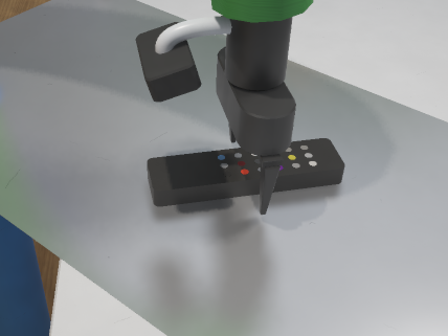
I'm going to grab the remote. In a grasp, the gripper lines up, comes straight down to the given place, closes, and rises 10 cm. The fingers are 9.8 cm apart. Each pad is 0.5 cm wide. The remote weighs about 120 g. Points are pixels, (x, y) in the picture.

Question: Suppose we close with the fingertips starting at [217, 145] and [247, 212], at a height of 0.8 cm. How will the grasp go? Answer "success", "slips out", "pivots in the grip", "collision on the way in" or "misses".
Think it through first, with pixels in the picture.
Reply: Way in: clear.
The fingers overlap it by 1.1 cm from their tips.
Width at the pads: 4.6 cm
Once gripped, the pads press on it head-on.
Weight: about 120 g
Center of mass: [245, 171], 1.4 cm horizontally from the middle of where it's gripped
The pads can hold that.
Answer: success
